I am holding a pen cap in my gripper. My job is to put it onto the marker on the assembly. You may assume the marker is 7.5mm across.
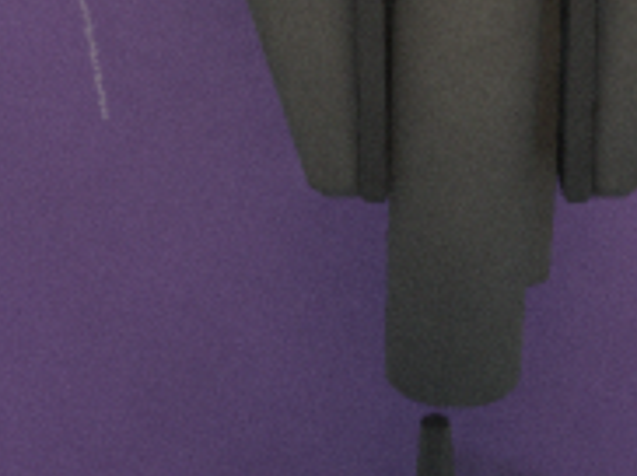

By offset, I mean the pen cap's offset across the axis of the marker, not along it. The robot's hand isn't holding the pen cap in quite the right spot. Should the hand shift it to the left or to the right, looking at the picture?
It should shift it to the left.
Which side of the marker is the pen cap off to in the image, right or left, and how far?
Right, 1 mm
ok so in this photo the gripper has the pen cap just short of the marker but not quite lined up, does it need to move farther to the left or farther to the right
farther to the left
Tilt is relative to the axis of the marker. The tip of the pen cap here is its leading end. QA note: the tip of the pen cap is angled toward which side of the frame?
Left
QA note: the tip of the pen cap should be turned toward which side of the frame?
Right
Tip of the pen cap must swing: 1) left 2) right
2
